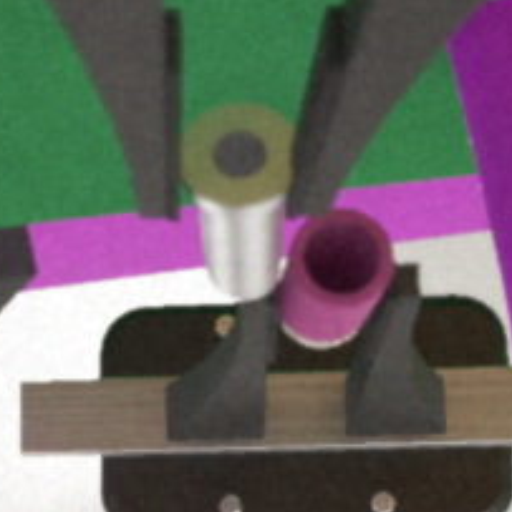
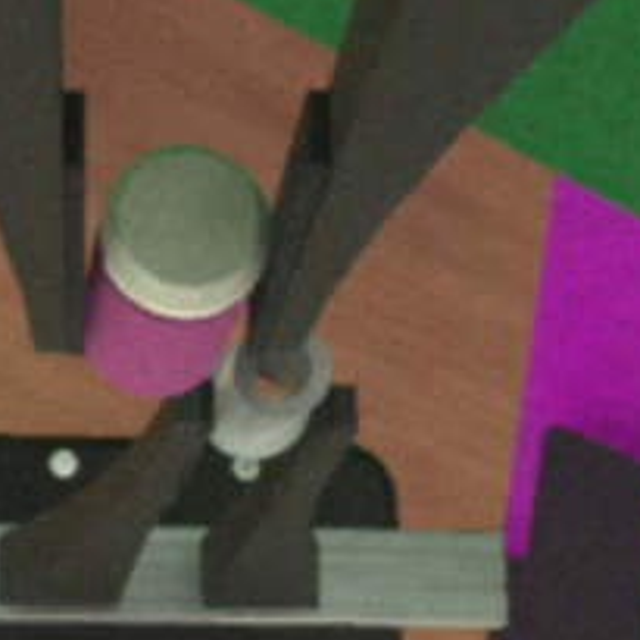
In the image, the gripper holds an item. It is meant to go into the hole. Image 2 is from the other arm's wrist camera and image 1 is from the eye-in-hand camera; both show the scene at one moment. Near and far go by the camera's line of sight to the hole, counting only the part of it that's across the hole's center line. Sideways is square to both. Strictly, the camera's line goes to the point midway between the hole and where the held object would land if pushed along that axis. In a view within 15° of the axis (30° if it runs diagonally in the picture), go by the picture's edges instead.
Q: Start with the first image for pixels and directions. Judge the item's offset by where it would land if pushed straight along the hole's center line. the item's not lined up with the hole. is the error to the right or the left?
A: to the left

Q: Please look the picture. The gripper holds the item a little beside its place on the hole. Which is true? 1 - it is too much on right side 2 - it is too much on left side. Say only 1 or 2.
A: 2

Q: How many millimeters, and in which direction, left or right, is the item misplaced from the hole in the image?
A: 11.9 mm, left

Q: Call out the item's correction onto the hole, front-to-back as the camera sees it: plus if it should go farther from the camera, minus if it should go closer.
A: +6.8 mm

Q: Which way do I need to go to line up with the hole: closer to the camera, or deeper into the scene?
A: Deeper into the scene.

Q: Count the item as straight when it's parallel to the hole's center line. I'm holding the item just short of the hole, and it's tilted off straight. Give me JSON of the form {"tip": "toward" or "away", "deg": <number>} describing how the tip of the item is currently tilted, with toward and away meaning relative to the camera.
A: {"tip": "toward", "deg": 9}

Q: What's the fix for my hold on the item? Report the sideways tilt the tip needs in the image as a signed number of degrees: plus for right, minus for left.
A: -7°

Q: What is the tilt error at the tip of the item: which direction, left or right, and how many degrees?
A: Right, 7°
